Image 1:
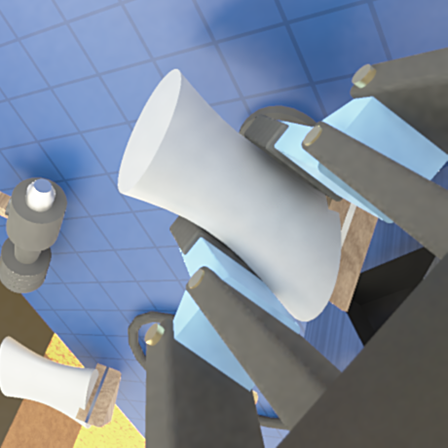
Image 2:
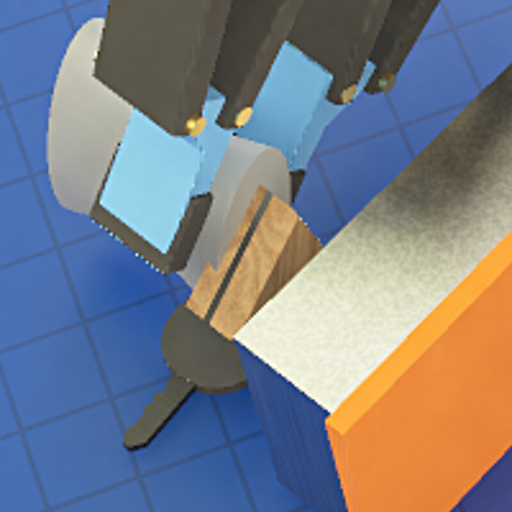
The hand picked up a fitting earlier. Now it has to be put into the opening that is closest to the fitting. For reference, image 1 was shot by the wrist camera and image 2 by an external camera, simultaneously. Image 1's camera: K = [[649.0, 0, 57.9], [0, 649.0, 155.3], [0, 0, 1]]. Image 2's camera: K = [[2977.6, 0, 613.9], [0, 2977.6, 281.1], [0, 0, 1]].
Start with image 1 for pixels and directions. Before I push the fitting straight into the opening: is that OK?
No. Roll the fitting 17° clockwise, as seen from its back end. Then guide it straight in.
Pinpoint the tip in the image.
(338, 263)
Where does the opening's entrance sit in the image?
(381, 294)
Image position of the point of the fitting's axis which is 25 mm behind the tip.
(264, 208)
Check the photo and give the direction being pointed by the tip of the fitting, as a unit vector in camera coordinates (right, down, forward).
[0.81, 0.58, 0.11]
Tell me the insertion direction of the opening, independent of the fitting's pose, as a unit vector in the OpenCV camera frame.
[0.81, 0.58, 0.11]
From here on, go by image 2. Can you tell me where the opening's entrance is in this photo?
(342, 314)
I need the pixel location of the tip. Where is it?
(291, 274)
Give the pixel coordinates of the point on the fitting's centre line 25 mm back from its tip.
(206, 209)
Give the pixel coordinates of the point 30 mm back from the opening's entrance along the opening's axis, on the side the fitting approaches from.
(239, 236)
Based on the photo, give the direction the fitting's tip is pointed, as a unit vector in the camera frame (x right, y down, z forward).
[0.76, 0.56, -0.33]
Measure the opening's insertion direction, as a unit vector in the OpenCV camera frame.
[0.76, 0.56, -0.33]
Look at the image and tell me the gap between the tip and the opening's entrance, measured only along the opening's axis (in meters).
0.0149 m
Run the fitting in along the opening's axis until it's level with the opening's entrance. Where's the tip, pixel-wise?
(343, 313)
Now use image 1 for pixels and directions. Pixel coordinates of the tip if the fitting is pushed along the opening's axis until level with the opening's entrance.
(381, 294)
